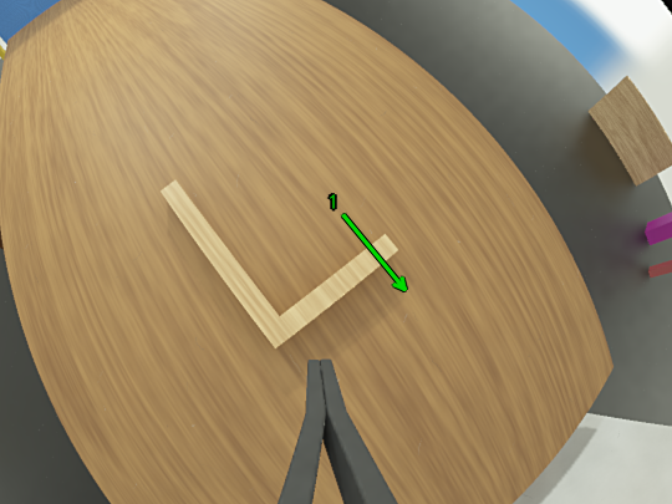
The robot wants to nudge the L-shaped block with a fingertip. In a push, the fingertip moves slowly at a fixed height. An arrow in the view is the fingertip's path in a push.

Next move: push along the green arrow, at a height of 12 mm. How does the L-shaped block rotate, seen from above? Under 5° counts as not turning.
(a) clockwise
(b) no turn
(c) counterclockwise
a
